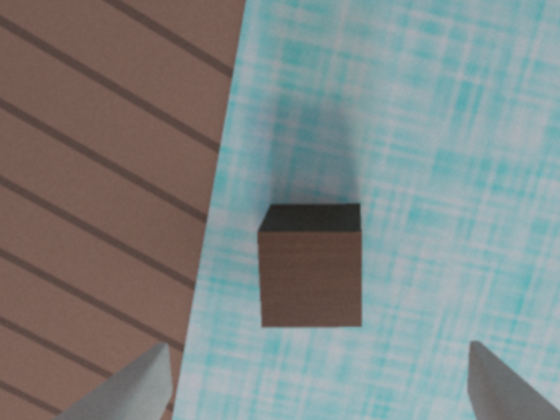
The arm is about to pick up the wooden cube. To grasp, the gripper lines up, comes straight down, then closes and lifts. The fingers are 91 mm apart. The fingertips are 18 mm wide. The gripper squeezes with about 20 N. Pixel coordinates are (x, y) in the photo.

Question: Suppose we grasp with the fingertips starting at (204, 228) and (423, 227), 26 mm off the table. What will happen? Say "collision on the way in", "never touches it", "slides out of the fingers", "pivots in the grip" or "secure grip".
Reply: secure grip
